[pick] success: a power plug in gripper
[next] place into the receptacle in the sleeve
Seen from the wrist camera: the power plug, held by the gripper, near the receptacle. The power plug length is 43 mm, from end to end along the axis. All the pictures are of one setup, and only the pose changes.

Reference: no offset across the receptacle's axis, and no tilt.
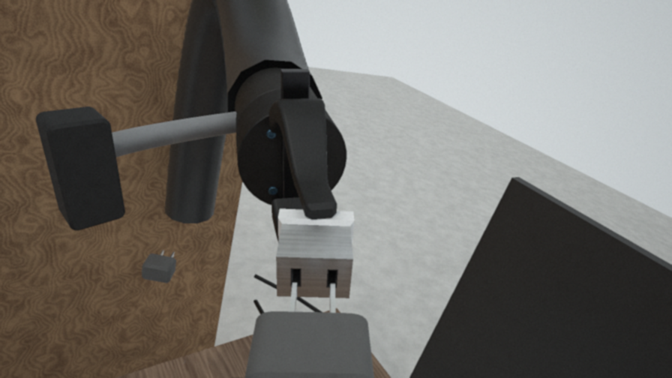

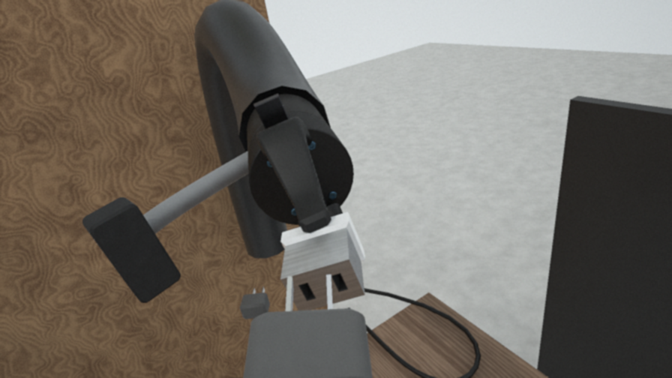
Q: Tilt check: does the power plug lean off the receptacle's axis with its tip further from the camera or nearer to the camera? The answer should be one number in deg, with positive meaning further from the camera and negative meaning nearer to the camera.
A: -6

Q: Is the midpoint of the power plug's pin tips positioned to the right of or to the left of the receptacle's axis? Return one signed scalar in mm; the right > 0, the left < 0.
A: -4.8
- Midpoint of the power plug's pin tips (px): [309, 281]

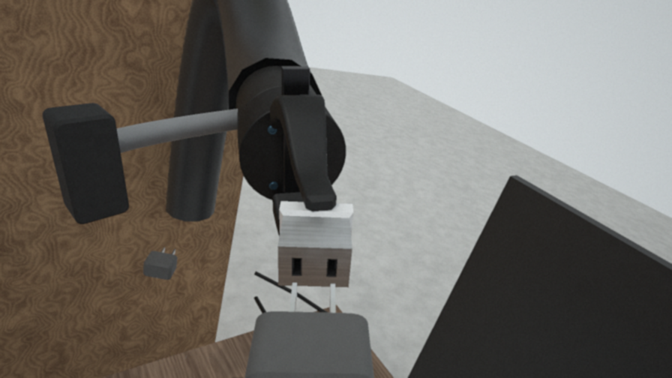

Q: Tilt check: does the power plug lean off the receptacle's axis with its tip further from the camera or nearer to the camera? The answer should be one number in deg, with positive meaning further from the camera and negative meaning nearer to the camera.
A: 0

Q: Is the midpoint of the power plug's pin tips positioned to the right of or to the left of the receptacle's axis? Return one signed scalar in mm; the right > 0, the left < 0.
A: 0.0
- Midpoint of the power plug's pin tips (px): [313, 289]

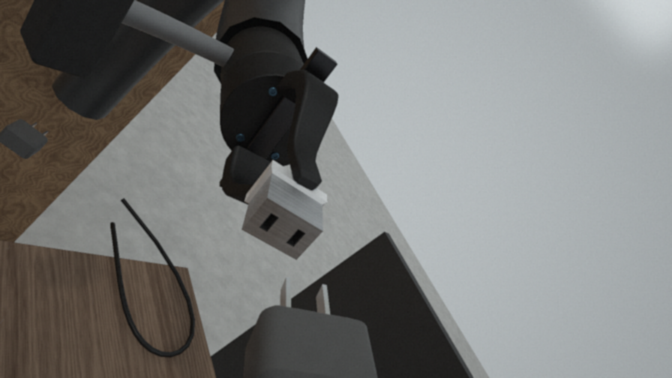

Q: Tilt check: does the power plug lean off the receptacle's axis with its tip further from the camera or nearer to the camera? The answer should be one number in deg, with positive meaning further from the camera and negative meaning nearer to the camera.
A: -1

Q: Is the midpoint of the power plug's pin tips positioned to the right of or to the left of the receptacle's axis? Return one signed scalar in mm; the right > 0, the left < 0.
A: 9.1
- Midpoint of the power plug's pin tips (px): [303, 286]
